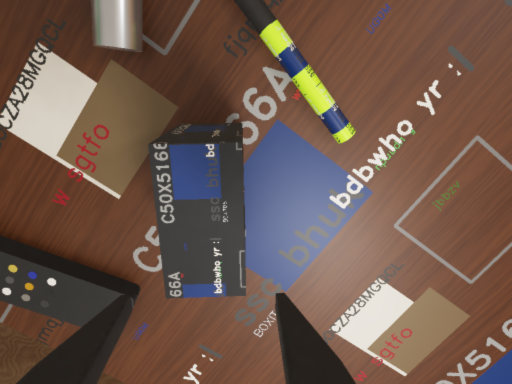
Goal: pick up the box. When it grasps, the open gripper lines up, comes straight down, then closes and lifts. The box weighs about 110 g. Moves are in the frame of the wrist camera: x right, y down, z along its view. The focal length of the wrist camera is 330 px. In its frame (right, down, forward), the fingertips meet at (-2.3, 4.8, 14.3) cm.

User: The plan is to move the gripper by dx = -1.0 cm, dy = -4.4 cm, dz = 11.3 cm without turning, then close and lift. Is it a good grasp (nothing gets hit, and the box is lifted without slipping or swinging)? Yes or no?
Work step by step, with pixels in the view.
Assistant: Open fingertips: (173, 197) and (254, 196)
Their height above the table: 2.3 cm
Way in: clear.
The fingers overlap it by 6.9 cm from their tips.
Width at the pads: 4.8 cm
Once gripped, the pads press on it head-on.
Weight: about 110 g
Center of mass: (209, 199), 0.6 cm horizontally from the middle of where it's gripped
The pads can hold that.
Answer: Yes
